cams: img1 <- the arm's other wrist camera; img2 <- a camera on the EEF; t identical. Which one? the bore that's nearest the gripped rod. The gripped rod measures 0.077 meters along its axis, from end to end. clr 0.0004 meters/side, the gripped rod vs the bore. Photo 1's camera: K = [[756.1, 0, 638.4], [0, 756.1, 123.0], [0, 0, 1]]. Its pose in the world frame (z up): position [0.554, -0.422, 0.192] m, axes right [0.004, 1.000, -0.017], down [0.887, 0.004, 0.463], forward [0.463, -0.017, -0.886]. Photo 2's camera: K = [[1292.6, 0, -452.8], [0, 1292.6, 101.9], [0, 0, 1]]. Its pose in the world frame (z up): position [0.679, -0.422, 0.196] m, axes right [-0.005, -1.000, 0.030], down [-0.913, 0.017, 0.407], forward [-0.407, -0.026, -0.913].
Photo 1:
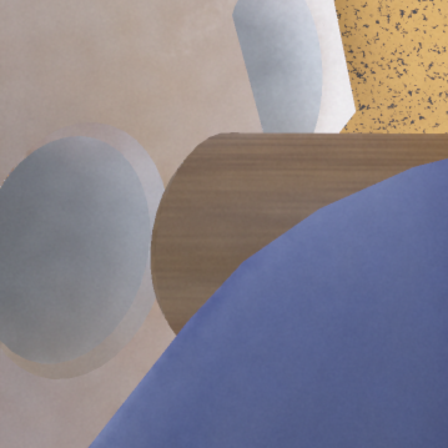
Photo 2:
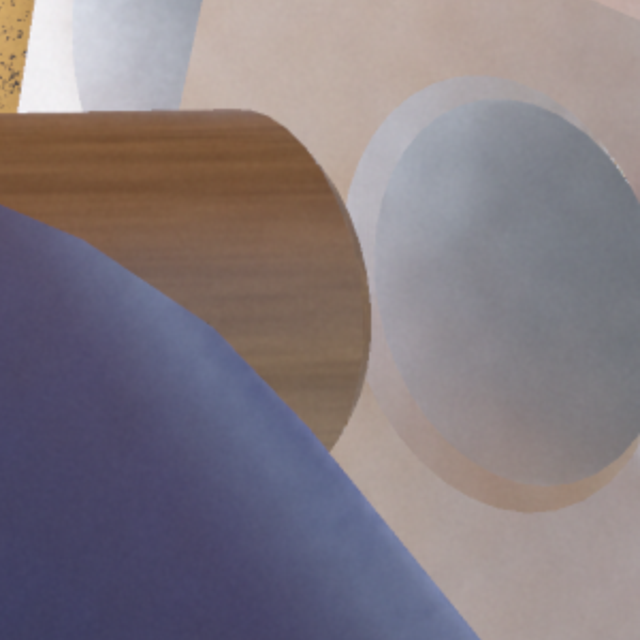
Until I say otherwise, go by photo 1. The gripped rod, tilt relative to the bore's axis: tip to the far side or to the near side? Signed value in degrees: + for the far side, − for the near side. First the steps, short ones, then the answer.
If it were straight, the gripped rod would be seen about 60° from end-on
It's seen about 60° from end-on
Its rear end leans 60 - 60 = 0°
Final answer: 0

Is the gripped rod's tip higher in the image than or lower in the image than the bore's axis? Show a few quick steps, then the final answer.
Tip at [212, 240], bore at [90, 247]
Gap along the axis ≈ 17.3 mm
Pushed straight in, it lands at [93, 239]
Its miss has a component of 7.8 px toward the top of the picture
Scale that way ≈ 7.09 px/mm
Offset = 7.8 / 7.09 = 1.1 mm
Final answer: Higher

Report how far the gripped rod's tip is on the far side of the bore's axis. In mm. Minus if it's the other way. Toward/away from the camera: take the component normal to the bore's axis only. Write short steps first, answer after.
Photo 1: tip at [212, 240], bore at [90, 247]
Photo 2: tip at [265, 292], bore at [477, 288]
Let g be the gap along the axis, d the offset away from photo 1's camera, and s the offset downward in photo 1
s ≈ -1.1 mm
In photo 1 it looks 14.2 mm out along the axis: 0.8 g + 0.6 d = 14.2
In photo 2 it looks -0.1 mm across the axis (down is positive): -0.94 d - 0.34 s = -0.1
Solving: g = 17.4 mm, d = 0.5 mm
Final answer: 0.5
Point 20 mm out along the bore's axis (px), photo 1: [228, 248]
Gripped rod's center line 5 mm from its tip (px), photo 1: [247, 240]
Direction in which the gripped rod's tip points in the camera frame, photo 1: [-1.00, 0.00, 0.02]
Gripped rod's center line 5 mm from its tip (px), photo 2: [207, 293]
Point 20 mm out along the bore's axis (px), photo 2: [242, 293]
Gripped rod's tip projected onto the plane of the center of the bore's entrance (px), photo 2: [466, 287]
